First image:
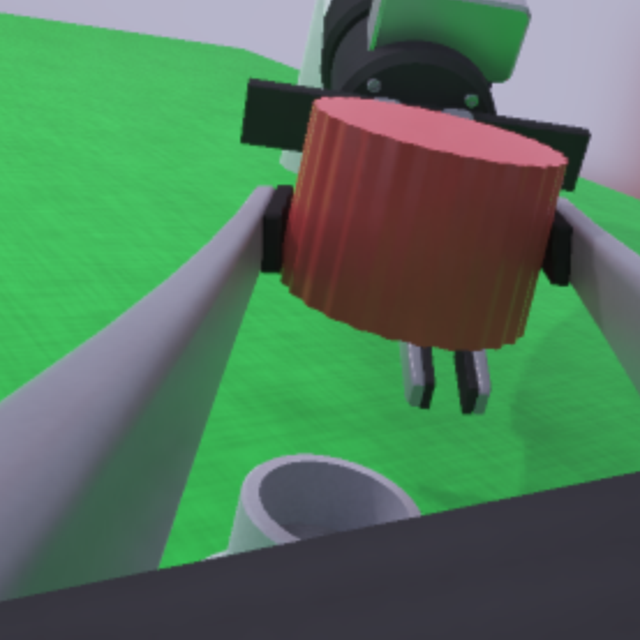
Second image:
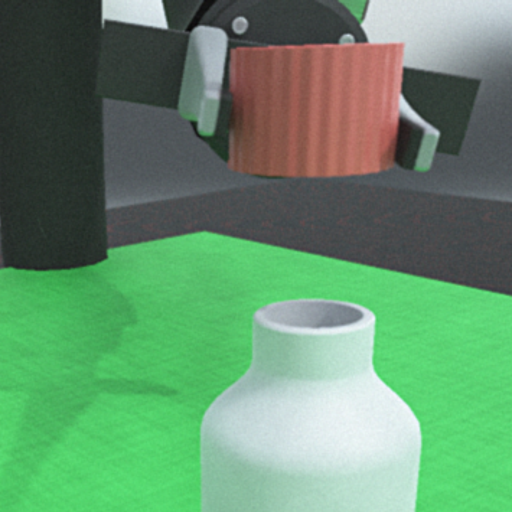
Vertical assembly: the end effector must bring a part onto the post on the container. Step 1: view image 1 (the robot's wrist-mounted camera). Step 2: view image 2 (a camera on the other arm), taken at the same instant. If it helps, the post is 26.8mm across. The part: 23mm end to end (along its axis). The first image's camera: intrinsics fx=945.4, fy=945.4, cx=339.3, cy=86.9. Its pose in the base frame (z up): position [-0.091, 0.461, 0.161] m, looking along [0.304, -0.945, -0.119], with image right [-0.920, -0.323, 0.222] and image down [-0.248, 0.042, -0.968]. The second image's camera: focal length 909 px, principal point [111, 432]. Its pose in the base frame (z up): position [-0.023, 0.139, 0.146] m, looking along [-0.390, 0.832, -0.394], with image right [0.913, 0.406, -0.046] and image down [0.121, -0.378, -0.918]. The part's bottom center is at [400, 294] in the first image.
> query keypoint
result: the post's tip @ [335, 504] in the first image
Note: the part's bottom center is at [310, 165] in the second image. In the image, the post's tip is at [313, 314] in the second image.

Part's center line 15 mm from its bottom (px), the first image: [425, 189]
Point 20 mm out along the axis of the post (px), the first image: [366, 372]
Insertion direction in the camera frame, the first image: [-0.22, 0.97, 0.12]
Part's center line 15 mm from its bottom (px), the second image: [313, 90]
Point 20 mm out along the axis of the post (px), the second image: [317, 224]
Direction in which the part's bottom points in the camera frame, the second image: [0.04, 0.92, 0.39]
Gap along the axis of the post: 32.2 mm
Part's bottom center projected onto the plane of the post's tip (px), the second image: [304, 313]
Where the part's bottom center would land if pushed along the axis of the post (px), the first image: [348, 511]
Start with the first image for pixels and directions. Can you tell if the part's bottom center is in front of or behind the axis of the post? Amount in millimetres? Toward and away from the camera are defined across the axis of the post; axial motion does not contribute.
0.8 mm in front
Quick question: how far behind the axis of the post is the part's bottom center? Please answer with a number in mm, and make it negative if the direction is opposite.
-0.8
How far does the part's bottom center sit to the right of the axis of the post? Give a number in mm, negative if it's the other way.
+2.0
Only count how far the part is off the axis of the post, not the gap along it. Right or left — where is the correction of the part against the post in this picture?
Left
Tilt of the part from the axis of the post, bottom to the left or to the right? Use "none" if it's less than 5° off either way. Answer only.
none
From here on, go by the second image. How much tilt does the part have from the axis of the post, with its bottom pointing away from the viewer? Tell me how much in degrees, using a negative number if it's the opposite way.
-0.4
